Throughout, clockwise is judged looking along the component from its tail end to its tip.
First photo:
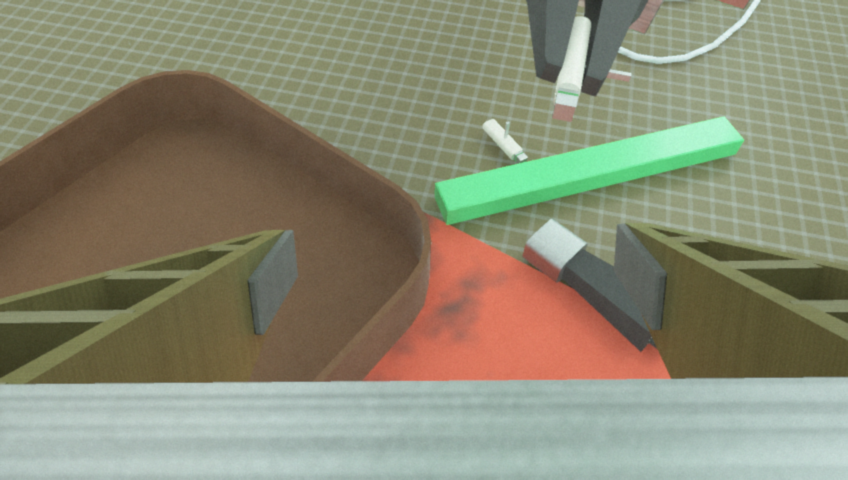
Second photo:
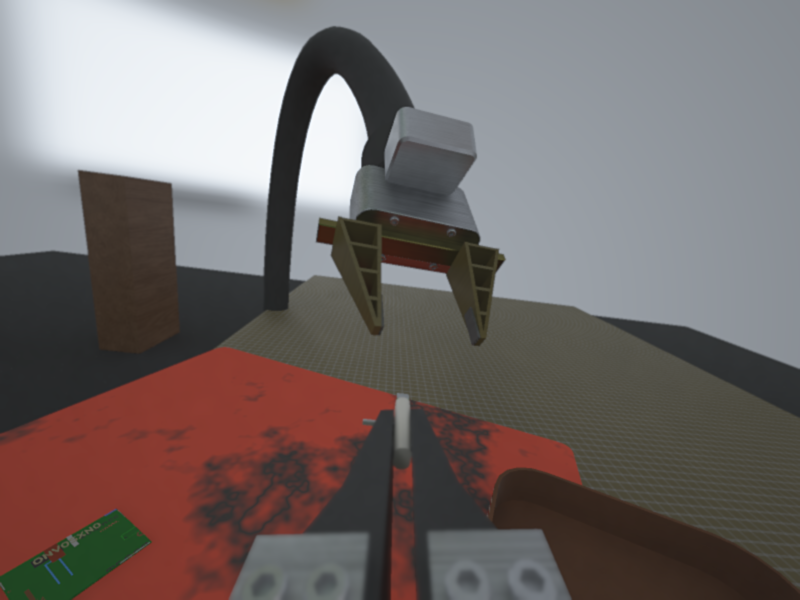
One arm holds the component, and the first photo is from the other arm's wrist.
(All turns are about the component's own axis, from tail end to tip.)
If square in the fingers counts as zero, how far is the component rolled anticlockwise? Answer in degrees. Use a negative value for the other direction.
-9.3
